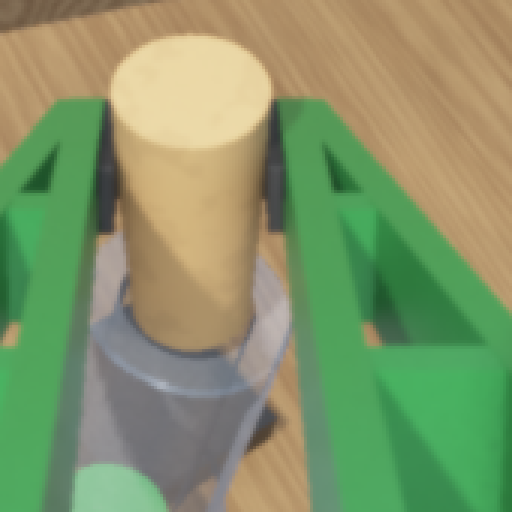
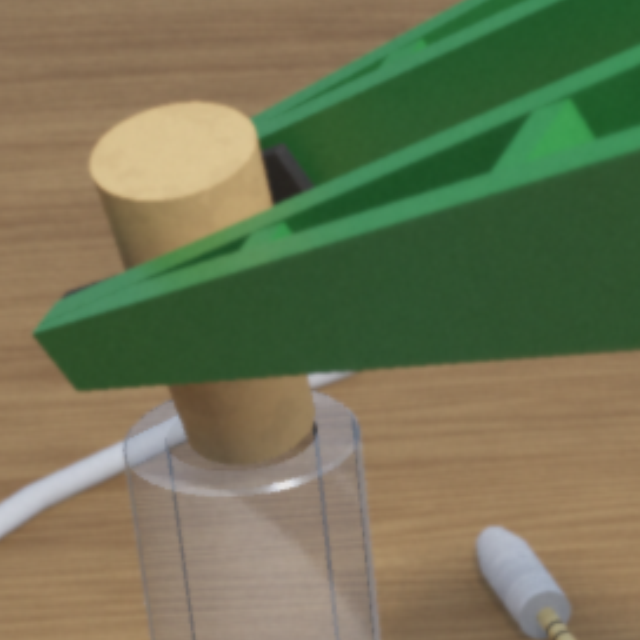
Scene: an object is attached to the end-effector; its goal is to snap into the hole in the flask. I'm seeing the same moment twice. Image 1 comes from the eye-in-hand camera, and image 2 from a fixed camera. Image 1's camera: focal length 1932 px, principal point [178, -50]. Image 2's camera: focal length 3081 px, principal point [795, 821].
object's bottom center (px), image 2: [251, 422]
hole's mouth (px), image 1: [188, 301]
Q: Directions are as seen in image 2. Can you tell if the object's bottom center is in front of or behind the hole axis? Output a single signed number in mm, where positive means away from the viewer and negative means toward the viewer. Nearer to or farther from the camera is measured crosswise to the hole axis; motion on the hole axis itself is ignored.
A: -1
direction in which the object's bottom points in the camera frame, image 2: [0.10, 0.68, 0.72]
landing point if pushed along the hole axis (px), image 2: [252, 436]
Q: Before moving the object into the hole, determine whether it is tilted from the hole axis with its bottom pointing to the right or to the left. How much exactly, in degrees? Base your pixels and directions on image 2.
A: right, 7°
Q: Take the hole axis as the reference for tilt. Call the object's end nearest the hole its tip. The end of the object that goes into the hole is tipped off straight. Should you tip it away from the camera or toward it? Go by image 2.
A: toward
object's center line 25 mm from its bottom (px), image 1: [191, 101]
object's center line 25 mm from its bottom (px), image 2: [177, 164]
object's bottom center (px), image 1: [191, 302]
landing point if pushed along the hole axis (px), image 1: [188, 311]
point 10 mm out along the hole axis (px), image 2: [228, 322]
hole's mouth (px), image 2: [241, 434]
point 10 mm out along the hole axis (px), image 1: [213, 230]
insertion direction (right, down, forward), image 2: [0.00, 0.82, 0.58]
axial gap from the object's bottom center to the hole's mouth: 1 mm
